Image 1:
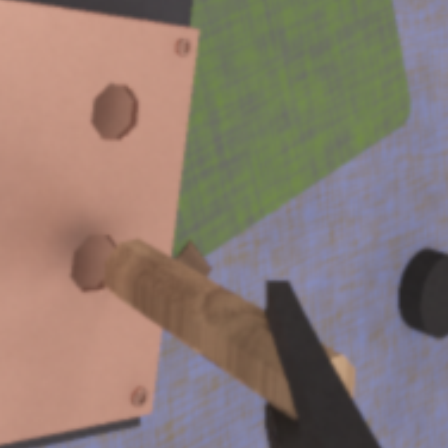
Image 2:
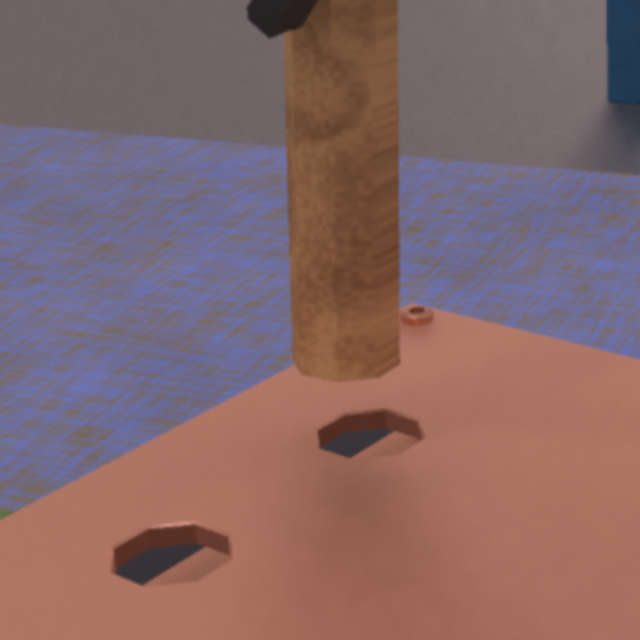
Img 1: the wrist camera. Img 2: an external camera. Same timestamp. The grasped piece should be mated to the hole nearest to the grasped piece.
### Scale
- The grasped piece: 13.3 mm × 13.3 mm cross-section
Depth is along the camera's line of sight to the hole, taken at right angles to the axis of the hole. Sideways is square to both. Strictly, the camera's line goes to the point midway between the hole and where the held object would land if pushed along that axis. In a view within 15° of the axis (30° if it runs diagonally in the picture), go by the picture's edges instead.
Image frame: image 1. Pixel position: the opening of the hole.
(96, 263)

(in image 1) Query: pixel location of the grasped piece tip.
(127, 267)

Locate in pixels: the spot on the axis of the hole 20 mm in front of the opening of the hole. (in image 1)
(143, 287)

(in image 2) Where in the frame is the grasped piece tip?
(346, 362)

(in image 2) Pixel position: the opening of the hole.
(369, 433)

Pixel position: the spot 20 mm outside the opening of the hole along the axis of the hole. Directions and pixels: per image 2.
(361, 295)

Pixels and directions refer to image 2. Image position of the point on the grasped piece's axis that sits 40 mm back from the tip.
(340, 63)

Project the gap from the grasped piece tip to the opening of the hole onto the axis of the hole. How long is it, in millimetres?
11 mm

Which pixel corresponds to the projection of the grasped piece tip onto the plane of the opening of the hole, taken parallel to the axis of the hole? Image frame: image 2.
(350, 435)

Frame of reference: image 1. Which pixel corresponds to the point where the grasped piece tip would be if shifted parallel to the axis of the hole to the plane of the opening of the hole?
(103, 255)

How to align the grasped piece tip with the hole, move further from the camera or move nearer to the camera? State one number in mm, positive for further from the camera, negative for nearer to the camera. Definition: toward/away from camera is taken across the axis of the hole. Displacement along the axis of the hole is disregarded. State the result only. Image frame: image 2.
0

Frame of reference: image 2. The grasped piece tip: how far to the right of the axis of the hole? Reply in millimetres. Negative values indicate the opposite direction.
-3

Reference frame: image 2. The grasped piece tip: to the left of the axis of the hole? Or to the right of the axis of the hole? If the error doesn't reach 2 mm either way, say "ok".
left

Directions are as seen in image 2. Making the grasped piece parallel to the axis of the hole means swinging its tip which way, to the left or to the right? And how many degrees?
right, 2°

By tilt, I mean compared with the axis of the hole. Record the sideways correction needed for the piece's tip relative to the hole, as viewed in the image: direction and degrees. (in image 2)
Right, 2°

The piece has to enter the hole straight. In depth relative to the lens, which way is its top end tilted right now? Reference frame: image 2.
Away from the lens

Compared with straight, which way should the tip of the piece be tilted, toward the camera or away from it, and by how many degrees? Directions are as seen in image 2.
Away from the camera, 3°

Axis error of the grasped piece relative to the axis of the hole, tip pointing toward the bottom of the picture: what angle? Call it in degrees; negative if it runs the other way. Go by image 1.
-4

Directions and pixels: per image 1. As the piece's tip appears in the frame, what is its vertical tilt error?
Tip tilted up
